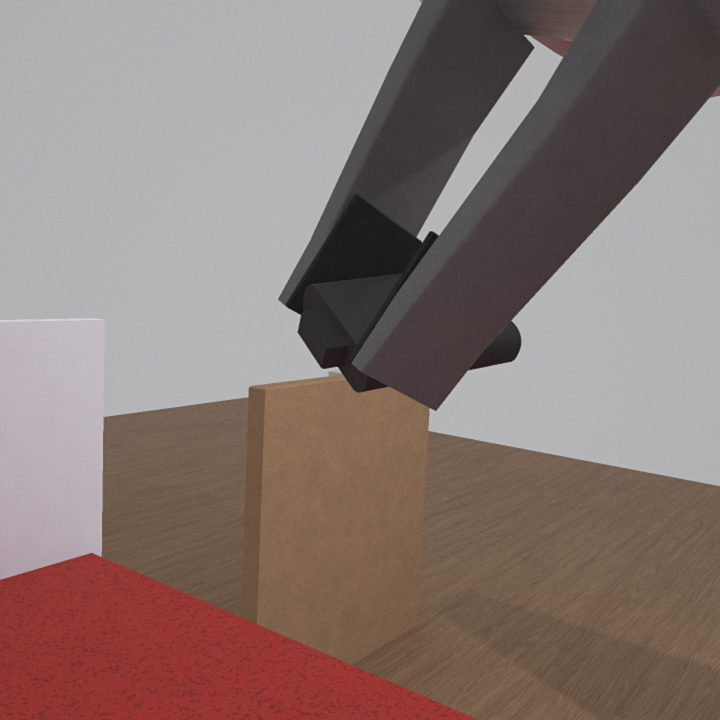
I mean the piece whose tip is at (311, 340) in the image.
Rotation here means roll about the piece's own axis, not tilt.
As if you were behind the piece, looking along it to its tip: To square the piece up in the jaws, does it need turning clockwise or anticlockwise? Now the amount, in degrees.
16.9° clockwise

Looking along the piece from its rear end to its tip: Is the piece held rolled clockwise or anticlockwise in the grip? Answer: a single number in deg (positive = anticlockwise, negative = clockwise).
16.9

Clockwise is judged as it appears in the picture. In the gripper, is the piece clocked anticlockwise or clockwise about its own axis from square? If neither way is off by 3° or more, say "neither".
clockwise

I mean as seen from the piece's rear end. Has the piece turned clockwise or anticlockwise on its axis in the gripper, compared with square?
anticlockwise
